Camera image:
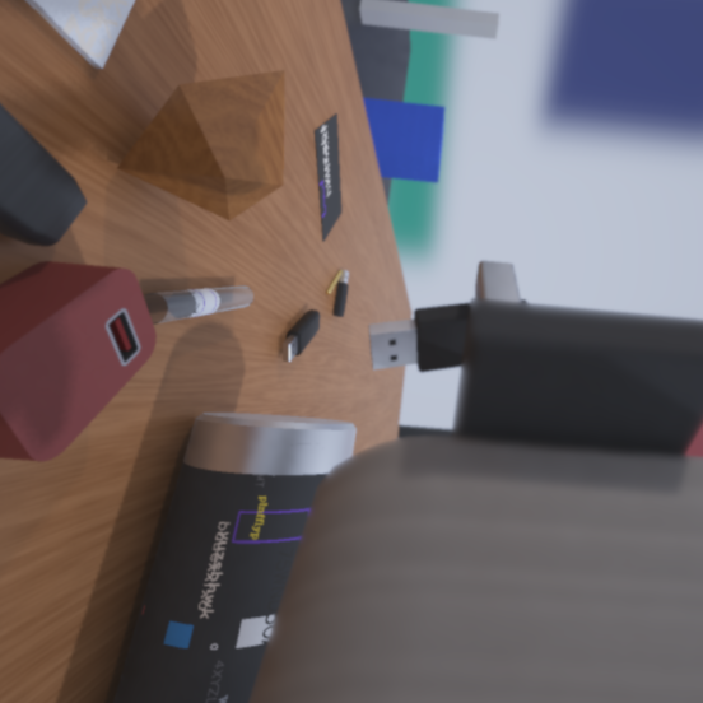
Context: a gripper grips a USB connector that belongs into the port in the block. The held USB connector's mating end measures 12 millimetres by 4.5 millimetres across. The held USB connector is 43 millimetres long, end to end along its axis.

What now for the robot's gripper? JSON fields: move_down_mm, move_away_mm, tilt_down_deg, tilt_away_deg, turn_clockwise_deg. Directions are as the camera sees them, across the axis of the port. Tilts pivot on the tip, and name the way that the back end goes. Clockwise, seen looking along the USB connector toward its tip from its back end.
{"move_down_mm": 2.8, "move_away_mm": -3.8, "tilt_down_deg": 13, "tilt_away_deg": -7, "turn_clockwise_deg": -2}
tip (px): [370, 347]
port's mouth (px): [123, 337]
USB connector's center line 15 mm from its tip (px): [427, 339]
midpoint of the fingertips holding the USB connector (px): [486, 317]
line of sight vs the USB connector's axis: 88°
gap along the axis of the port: 59.1 mm
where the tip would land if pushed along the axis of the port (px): [138, 327]
